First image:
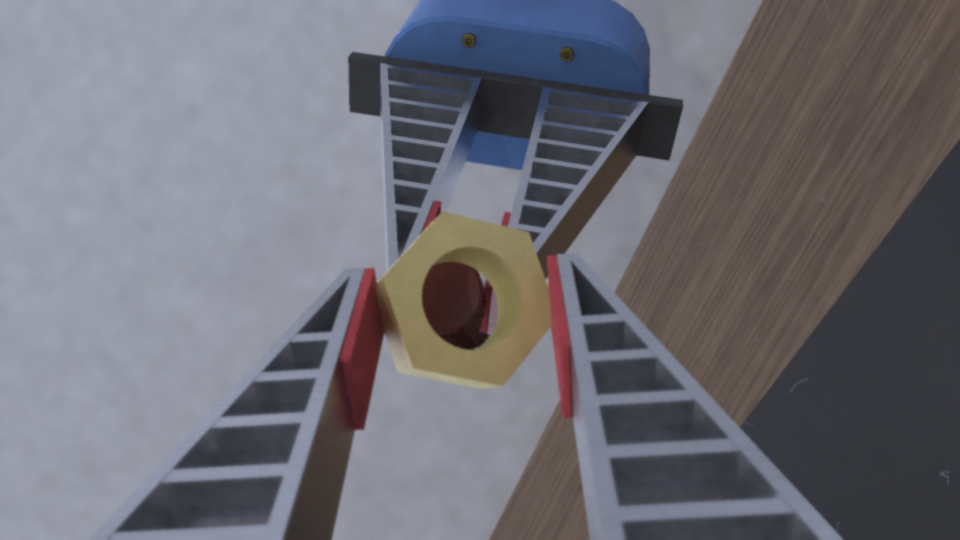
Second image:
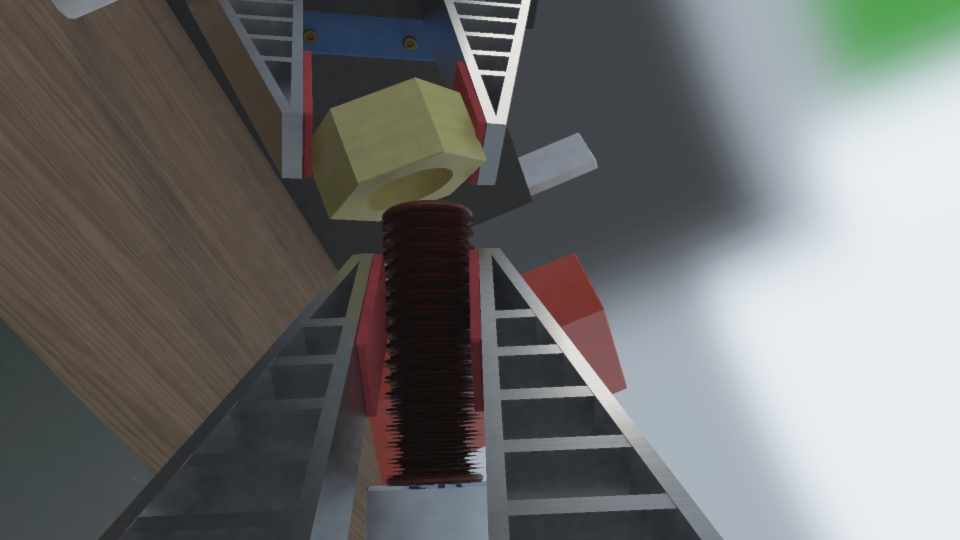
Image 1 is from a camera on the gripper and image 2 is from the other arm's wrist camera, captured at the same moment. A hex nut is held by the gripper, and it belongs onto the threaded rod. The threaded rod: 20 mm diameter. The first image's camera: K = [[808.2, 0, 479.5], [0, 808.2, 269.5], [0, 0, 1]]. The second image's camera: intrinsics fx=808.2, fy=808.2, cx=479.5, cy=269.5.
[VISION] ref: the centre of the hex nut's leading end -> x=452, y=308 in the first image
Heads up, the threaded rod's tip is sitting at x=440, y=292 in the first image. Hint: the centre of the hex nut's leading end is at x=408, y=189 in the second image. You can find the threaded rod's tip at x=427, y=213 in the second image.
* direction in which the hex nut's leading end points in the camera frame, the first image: [-0.27, 0.17, 0.95]
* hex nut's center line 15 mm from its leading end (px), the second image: x=385, y=129
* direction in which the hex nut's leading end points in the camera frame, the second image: [0.36, 0.92, -0.17]
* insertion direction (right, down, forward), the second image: [0.04, 0.97, -0.24]
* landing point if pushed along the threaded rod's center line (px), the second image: x=409, y=220
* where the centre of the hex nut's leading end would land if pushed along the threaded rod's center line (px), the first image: x=455, y=312
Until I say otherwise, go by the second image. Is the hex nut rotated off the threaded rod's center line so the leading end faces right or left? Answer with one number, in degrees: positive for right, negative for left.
19.0
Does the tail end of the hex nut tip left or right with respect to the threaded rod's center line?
left
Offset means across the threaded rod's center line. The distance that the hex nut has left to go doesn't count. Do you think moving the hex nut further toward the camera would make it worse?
No
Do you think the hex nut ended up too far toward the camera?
No
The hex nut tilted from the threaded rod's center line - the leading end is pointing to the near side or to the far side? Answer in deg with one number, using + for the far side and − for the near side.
2.0
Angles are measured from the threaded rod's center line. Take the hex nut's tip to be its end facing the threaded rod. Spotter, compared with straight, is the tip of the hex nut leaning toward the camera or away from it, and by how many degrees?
Away from the camera, 2.0°
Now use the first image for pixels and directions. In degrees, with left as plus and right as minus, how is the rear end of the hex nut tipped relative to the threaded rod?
-19.1°
